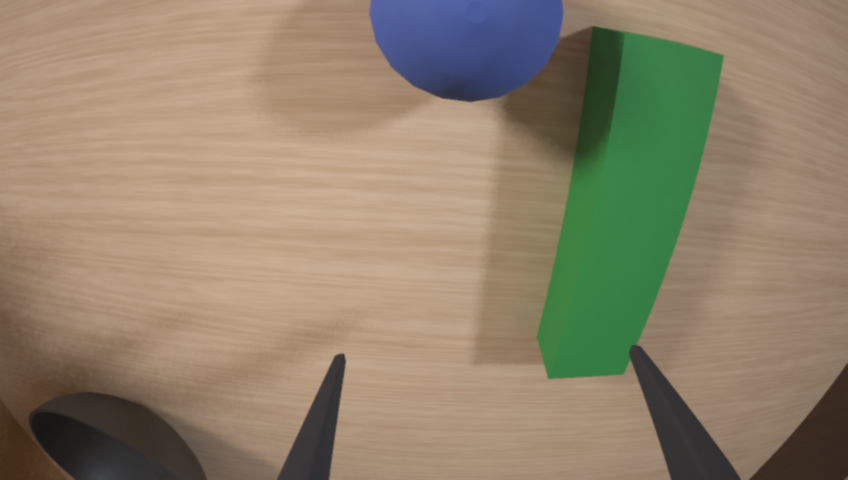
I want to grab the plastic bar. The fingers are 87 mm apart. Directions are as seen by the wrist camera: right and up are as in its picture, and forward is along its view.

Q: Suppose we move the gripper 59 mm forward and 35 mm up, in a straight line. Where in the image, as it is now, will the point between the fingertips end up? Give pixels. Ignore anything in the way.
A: (473, 237)

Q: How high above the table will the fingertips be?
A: 12 mm

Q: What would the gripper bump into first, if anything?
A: The plastic bar

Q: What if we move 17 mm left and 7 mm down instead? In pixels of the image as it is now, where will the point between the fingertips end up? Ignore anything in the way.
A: (434, 380)

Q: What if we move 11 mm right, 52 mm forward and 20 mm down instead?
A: (499, 370)

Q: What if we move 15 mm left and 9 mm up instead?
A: (441, 328)

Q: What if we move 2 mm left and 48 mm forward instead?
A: (469, 326)

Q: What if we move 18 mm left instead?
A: (430, 358)

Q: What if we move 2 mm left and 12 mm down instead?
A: (485, 396)

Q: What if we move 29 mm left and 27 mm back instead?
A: (388, 388)
